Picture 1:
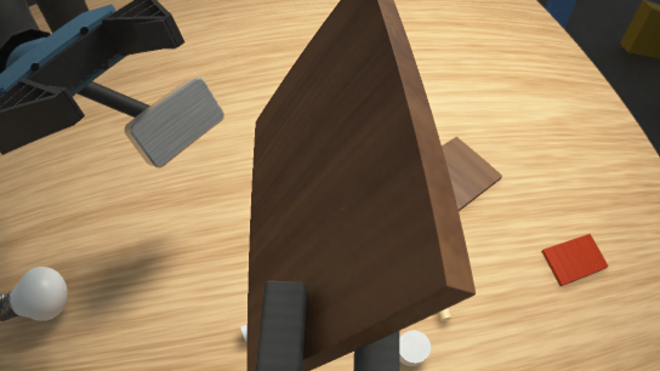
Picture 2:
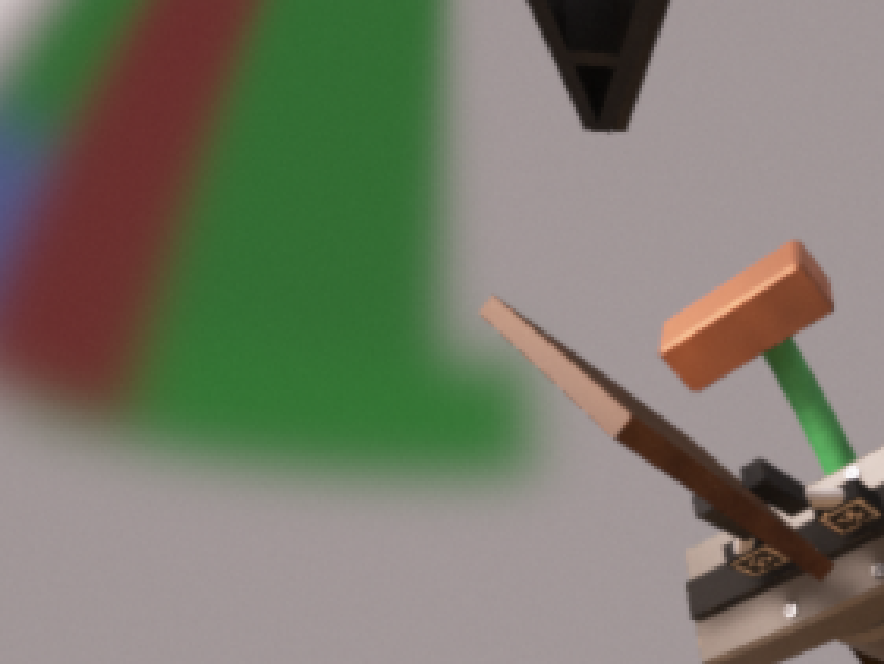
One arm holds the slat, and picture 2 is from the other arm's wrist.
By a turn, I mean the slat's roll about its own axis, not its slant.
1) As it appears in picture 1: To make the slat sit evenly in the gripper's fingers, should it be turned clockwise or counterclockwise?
counterclockwise
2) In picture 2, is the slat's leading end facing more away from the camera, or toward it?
toward
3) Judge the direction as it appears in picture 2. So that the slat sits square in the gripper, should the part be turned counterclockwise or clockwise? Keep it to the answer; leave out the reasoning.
clockwise
